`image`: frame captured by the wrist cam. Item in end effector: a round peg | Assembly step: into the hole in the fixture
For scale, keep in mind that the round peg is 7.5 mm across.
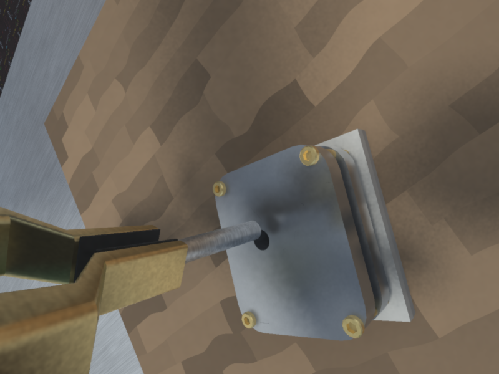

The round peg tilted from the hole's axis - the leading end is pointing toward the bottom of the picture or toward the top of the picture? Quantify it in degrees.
1° up
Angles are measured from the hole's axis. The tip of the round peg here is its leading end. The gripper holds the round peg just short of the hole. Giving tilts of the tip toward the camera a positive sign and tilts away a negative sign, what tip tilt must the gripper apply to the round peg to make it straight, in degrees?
+3°
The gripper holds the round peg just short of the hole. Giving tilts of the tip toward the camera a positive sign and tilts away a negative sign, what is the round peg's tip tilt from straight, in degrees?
-3°
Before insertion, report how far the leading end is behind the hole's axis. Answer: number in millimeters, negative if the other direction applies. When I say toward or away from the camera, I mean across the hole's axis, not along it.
-2.9
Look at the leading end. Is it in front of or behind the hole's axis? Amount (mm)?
2.9 mm in front
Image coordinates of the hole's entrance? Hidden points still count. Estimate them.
(261, 239)
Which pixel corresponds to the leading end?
(253, 230)
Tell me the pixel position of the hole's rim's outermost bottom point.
(264, 250)
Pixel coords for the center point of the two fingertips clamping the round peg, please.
(164, 255)
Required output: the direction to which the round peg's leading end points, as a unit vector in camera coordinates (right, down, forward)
[0.63, -0.09, 0.77]
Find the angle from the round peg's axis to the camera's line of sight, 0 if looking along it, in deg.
41
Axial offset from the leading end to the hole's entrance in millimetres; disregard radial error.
6.0 mm
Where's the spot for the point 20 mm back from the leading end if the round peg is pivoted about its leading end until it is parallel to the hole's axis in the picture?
(214, 240)
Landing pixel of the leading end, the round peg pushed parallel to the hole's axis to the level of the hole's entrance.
(263, 227)
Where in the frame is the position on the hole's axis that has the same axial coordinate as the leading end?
(251, 243)
